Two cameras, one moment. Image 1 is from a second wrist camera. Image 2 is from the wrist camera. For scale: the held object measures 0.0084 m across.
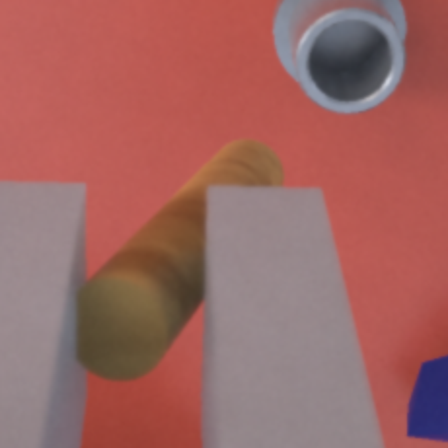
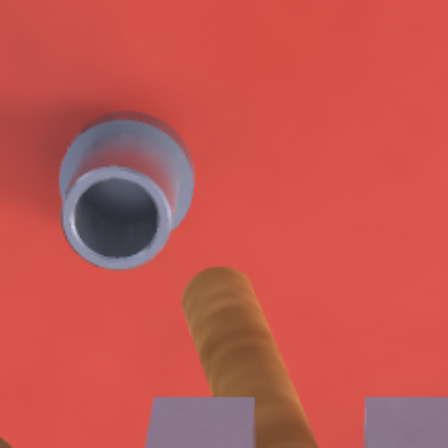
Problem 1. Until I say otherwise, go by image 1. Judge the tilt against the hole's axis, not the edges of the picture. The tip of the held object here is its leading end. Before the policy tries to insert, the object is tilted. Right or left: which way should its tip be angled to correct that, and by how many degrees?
Left, 11 degrees

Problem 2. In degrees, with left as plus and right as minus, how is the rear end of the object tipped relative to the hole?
+11°

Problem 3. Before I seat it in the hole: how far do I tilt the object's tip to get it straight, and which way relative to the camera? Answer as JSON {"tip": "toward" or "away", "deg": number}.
{"tip": "toward", "deg": 12}

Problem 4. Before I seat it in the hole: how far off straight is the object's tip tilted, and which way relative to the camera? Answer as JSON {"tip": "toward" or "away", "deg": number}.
{"tip": "away", "deg": 12}

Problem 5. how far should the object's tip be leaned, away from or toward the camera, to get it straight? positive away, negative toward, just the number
-12°

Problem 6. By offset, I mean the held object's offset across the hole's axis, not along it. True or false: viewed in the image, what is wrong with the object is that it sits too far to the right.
False
